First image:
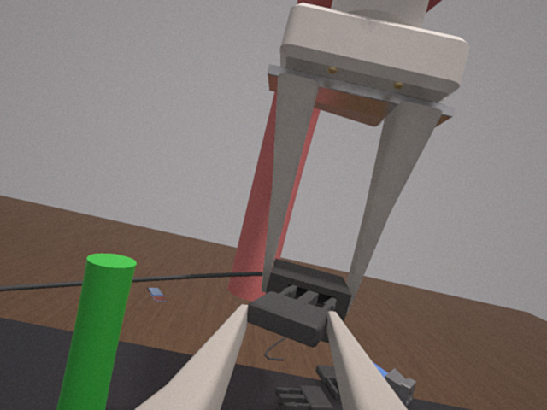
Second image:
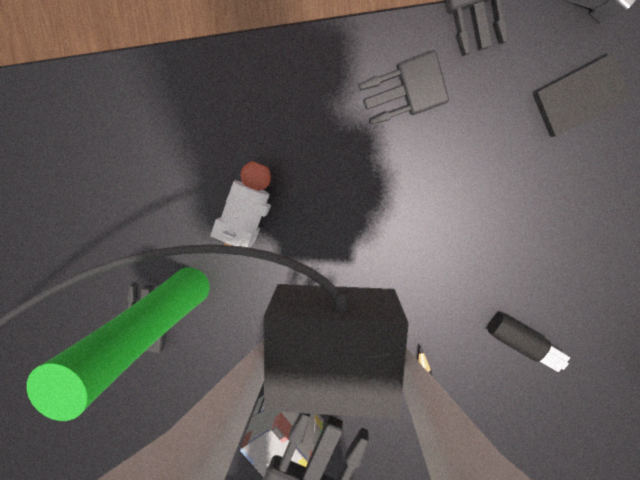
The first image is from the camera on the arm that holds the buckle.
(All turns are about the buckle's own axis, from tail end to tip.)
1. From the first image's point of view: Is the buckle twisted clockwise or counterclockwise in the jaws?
Clockwise
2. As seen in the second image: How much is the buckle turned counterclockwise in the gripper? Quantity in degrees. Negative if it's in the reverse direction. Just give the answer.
+9
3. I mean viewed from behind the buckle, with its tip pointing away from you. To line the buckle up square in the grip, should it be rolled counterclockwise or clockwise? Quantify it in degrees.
Counterclockwise, 9°
